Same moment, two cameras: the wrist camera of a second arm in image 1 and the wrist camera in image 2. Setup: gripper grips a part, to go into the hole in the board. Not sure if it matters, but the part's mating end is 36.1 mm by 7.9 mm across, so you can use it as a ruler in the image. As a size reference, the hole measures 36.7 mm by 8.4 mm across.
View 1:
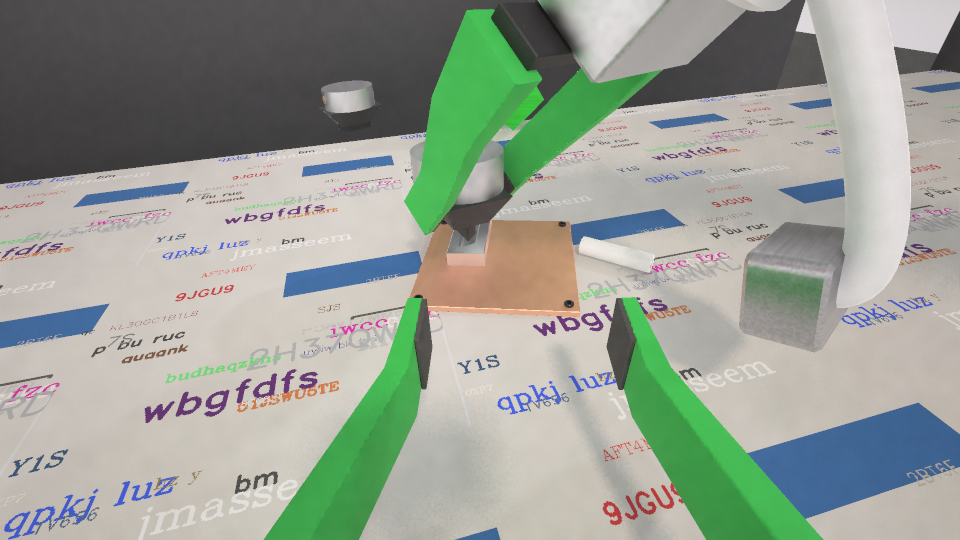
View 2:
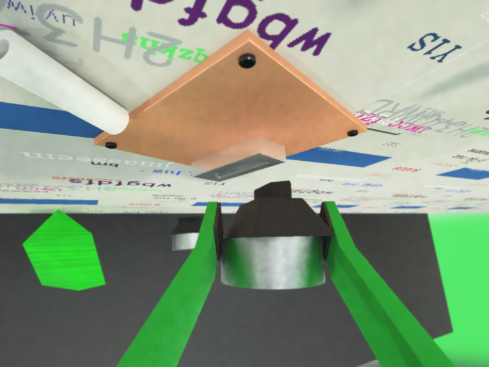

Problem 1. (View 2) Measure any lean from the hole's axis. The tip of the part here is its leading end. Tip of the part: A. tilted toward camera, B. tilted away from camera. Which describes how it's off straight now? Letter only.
A

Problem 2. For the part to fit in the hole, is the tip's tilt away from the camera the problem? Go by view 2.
No

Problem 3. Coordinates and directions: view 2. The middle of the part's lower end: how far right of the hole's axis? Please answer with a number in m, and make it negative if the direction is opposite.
0.0160

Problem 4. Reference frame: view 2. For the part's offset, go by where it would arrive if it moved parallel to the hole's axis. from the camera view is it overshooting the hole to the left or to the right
to the right

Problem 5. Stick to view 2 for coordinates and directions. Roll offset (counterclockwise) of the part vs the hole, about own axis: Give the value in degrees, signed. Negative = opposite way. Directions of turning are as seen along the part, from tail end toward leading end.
31.6

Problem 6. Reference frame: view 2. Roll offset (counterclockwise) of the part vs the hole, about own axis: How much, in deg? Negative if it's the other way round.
31.6

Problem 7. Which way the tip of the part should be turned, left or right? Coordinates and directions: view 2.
It should be turned to the left.

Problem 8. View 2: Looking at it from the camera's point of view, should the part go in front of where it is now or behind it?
behind

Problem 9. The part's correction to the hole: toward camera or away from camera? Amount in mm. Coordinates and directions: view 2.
Away from camera, 9.6 mm.
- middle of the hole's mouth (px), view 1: [470, 231]
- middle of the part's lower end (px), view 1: [461, 227]
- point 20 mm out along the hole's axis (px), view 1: [468, 202]
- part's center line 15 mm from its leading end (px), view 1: [459, 203]
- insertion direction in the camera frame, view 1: [0.04, 0.82, 0.58]
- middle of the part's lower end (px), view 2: [268, 186]
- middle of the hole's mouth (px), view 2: [237, 169]
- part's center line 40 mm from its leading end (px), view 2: [271, 267]
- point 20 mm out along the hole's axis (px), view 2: [239, 205]
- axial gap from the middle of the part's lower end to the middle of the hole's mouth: 0.0130 m
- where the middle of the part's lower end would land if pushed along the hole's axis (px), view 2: [266, 162]
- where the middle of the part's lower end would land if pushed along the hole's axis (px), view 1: [462, 246]

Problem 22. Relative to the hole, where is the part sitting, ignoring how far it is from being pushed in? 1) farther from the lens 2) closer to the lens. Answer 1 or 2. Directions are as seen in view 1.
2

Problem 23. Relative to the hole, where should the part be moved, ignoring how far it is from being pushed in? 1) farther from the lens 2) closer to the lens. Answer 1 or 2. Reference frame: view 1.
1

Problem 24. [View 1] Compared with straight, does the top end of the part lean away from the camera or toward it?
away

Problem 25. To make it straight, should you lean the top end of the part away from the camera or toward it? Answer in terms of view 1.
toward
